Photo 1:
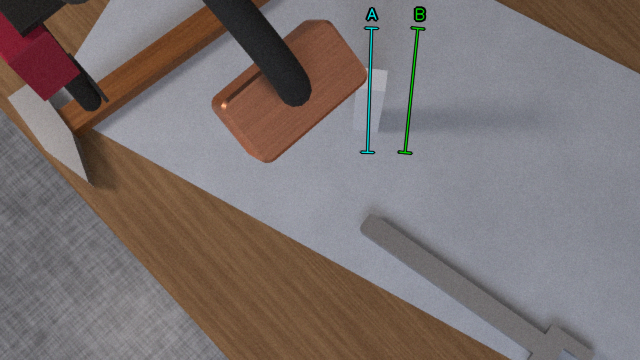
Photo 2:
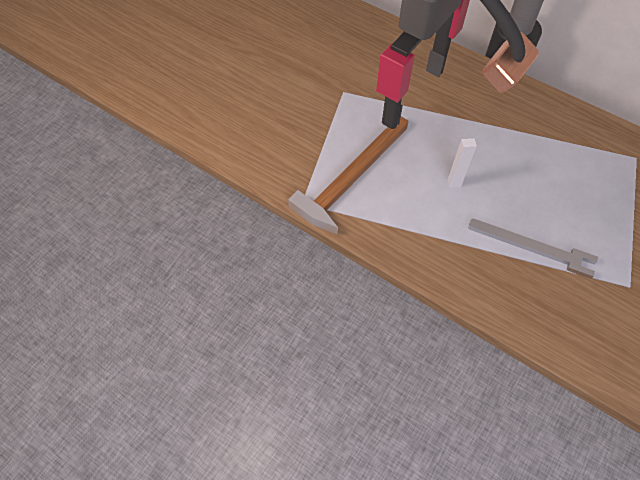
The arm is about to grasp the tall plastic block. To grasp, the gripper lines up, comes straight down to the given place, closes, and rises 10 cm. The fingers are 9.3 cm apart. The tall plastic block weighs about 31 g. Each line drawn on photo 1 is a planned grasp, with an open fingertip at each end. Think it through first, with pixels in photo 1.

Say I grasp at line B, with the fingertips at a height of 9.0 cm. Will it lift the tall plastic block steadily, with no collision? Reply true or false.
Open fingertips: (405, 152) and (417, 28)
Way in: clear.
Between the pads: nothing. They close 0.9 cm to the side of it.
Answer: false
